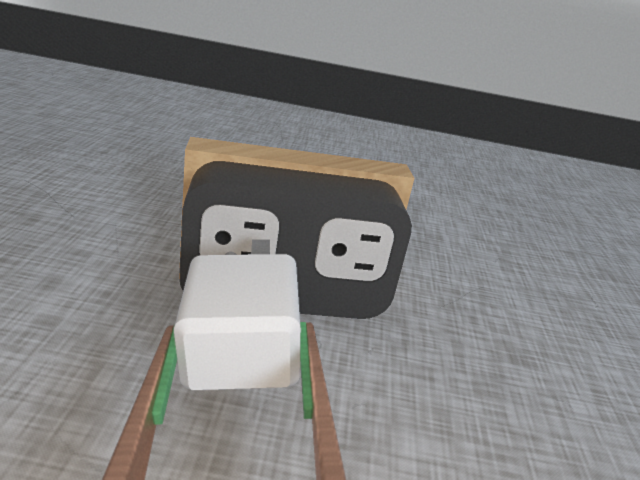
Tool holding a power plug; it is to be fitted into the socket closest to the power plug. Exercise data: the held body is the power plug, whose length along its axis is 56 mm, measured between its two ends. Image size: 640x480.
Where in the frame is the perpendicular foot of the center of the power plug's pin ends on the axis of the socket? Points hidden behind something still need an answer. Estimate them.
[237, 249]
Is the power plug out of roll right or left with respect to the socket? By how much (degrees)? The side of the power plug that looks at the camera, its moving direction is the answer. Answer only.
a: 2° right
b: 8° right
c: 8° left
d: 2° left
c
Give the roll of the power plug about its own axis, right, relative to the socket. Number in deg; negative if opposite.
-8
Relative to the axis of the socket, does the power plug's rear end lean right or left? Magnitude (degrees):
0°
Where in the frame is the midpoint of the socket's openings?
[239, 239]
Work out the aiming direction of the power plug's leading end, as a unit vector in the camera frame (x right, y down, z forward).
[-0.07, -0.48, 0.87]
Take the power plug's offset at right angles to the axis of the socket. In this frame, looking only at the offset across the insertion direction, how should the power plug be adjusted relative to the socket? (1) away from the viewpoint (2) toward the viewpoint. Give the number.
2
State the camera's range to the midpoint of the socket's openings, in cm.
20.6 cm
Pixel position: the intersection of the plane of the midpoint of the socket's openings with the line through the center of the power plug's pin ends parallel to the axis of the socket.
[248, 245]
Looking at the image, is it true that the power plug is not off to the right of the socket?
No
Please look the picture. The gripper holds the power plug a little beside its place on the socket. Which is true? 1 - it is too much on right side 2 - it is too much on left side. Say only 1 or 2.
1
